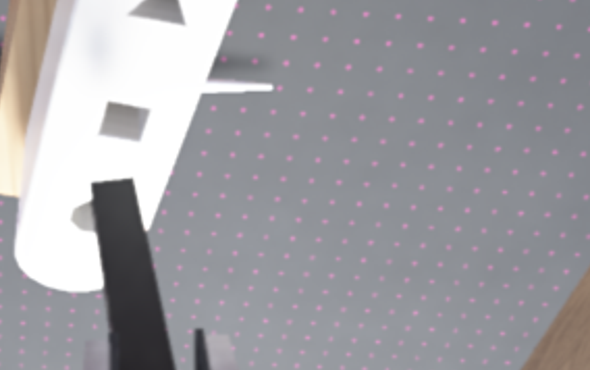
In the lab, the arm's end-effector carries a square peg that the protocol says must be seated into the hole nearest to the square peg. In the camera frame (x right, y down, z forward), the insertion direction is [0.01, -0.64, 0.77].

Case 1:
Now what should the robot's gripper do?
Swing the square peg's rear end 6 deg to the left, pivoting on its tip. Twist it 16 deg clockwise, as seen from its rear end. Move the square peg 2 mm to the right and 5 mm toward the viewer. Then slide it straight in.
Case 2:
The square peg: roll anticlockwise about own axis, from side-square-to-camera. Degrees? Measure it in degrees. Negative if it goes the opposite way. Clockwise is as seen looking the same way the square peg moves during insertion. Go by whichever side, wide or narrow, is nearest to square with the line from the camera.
-5
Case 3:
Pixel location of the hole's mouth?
[124, 122]
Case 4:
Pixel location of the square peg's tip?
[112, 194]
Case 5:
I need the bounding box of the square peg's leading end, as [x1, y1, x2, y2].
[88, 175, 135, 213]
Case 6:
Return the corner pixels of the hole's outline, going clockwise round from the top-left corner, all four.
[107, 101], [152, 109], [140, 142], [97, 135]
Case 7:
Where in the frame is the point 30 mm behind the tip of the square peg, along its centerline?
[138, 339]
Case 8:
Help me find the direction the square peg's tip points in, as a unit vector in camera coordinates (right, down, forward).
[-0.10, -0.62, 0.77]
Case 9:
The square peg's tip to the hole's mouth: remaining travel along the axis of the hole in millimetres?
13 mm
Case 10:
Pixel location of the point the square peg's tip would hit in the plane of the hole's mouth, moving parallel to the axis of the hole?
[111, 143]
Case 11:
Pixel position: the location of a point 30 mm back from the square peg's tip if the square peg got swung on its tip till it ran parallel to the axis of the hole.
[115, 342]
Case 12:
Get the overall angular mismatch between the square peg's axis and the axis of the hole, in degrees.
6 deg
